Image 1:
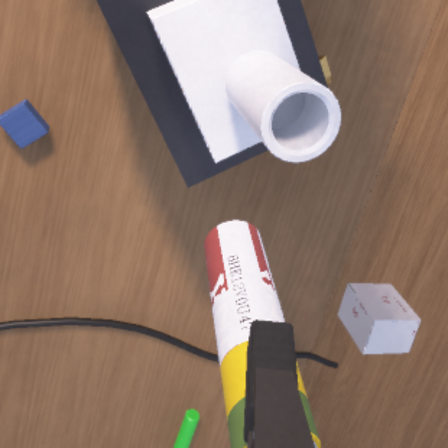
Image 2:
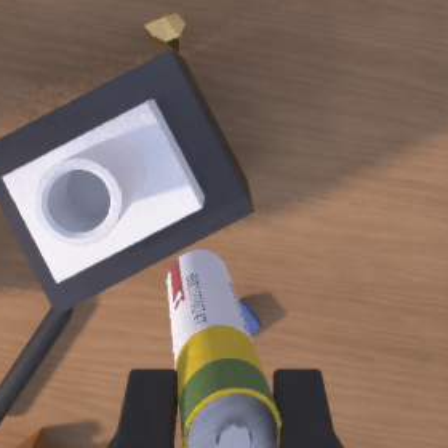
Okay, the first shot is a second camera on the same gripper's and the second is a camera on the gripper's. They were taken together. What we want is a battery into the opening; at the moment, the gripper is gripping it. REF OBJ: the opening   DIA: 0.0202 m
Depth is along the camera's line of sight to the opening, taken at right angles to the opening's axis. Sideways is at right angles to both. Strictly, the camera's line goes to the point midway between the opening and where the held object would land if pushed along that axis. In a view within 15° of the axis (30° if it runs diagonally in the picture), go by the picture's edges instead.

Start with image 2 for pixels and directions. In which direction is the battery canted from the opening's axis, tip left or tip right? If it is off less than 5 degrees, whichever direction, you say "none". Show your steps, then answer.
Tip at [197, 279]
50 mm back along its center line: [221, 384]
If it were straight, that would be at [185, 369]
The difference has a component of 39.9 px right
At about 4.82 px/mm, that's 39.9 / 4.82 = 8.3 mm
Its rear end leans asin(8.3 / 50) = 10° that way, so its tip points left
=> left
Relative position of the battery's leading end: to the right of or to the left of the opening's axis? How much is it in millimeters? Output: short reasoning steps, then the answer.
Tip at [197, 279], opening at [77, 202]
Gap along the axis ≈ 7.8 mm
Pushed straight in, it lands at [199, 269]
Its miss has a component of 139.0 px right
Scale that way ≈ 3.18 px/mm
Offset = 139.0 / 3.18 = 43.7 mm
=> 43.7 mm right
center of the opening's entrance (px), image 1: [302, 123]
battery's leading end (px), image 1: [232, 242]
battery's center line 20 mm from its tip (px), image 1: [242, 290]
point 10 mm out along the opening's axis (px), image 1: [314, 134]
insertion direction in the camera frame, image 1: [-0.29, -0.31, 0.91]
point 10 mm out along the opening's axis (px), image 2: [68, 210]
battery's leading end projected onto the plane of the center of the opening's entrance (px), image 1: [227, 229]
